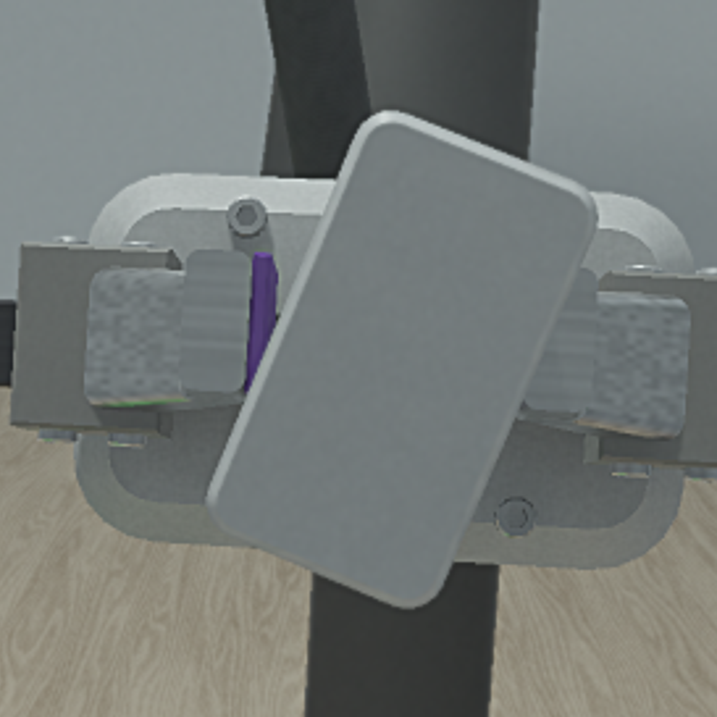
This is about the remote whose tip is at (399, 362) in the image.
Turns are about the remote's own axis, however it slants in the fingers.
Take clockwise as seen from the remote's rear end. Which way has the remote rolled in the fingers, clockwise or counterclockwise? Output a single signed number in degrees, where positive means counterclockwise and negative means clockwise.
19
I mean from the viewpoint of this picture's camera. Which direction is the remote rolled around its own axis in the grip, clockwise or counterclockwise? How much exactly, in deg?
Clockwise, 19 degrees
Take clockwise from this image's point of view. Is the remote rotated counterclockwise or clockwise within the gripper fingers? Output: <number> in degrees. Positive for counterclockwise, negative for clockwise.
-19
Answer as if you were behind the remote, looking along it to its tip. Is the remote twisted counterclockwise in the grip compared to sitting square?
Yes
